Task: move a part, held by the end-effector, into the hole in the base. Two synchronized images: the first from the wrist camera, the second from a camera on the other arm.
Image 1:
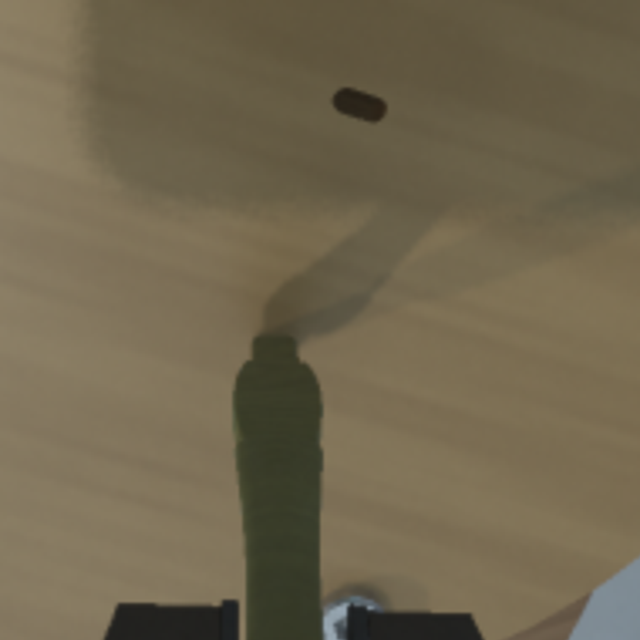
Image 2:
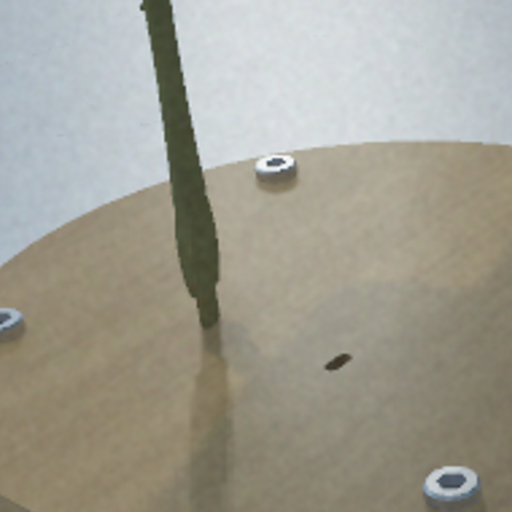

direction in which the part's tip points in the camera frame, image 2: [0.07, 0.85, 0.52]
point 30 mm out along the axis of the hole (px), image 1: (388, 266)
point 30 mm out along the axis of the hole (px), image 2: (309, 134)
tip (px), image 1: (274, 343)
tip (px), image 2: (210, 322)
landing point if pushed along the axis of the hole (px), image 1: (274, 343)
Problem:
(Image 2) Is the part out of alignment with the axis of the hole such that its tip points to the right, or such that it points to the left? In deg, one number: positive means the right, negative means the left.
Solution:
0
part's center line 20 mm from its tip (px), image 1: (279, 468)
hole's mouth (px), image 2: (338, 362)
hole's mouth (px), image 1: (359, 105)
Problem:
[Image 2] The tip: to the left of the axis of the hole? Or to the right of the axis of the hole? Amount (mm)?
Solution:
14.9 mm left
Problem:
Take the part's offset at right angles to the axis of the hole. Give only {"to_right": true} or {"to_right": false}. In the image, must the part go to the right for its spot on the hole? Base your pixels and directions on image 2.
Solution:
{"to_right": true}
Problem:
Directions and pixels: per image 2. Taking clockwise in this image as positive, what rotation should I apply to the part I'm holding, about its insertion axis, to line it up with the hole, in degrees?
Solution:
+17°
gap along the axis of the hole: 0.1 mm
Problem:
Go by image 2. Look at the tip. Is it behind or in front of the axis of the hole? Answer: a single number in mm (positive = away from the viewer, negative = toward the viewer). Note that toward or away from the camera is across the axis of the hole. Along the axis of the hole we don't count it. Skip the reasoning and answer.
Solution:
14.4
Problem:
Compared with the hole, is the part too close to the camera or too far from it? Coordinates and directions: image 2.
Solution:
Too far
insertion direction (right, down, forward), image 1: [0.05, -0.47, 0.88]
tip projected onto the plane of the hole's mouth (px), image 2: (210, 323)
